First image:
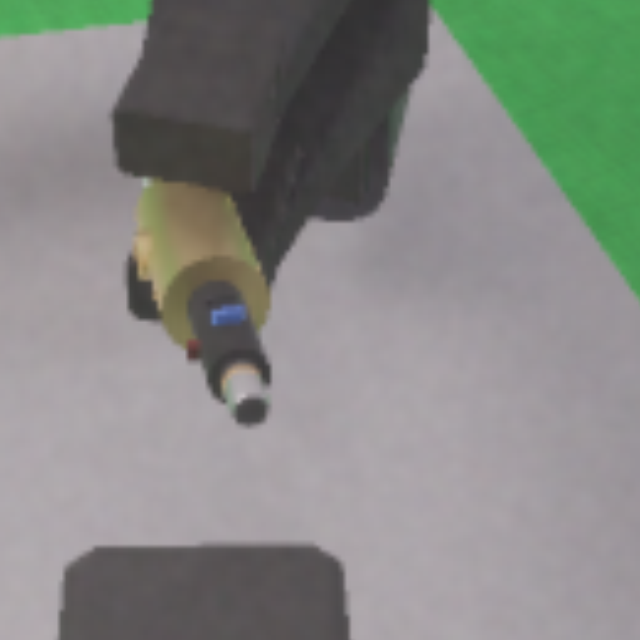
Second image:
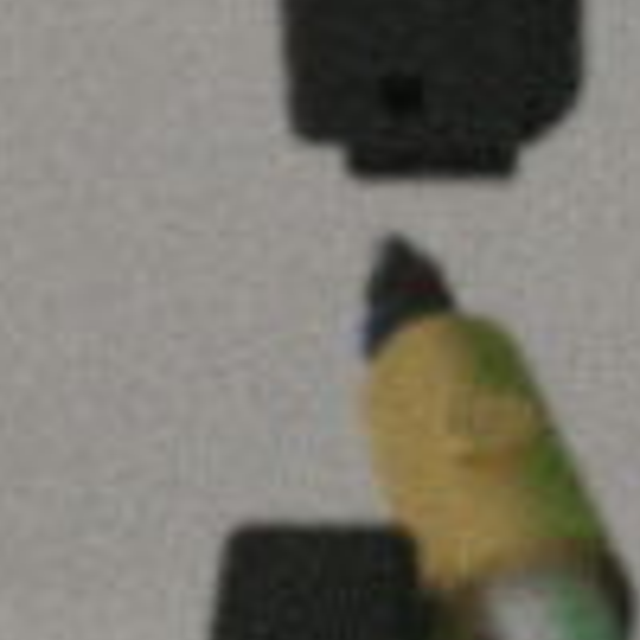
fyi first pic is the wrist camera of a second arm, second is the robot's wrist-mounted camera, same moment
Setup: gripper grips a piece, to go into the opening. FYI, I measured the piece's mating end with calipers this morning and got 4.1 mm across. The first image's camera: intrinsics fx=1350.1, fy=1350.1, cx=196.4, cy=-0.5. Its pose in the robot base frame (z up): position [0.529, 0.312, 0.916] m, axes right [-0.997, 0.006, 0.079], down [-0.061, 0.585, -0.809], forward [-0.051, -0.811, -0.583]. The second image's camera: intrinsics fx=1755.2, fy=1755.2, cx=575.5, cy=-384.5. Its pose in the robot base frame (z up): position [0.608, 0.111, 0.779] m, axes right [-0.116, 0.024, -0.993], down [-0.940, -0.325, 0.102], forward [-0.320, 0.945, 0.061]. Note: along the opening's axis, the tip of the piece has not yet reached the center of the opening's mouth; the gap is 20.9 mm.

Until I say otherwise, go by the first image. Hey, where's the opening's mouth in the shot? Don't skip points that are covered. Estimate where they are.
(251, 608)

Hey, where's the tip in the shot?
(251, 411)

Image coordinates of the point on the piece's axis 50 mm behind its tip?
(177, 193)

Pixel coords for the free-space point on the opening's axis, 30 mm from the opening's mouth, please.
(242, 331)

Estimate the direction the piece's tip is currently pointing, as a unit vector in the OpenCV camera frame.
[0.16, 0.29, -0.95]

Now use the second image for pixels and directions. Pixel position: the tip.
(390, 252)

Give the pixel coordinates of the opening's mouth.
(403, 96)

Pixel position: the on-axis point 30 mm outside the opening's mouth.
(362, 325)

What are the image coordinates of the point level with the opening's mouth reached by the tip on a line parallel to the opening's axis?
(415, 101)

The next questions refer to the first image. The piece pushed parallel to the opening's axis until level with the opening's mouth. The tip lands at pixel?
(259, 615)

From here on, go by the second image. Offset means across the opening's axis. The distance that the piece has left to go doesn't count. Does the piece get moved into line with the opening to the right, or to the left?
left

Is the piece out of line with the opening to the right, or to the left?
right

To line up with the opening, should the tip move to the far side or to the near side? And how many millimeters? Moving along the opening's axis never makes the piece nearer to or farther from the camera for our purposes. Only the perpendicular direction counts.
Near side, 0.4 mm

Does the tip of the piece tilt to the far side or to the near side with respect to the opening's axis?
Far side

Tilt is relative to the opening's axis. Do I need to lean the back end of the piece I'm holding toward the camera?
No.

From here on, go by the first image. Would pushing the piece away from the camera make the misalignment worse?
Yes

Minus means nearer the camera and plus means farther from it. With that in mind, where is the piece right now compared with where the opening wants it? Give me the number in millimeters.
+1.1 mm
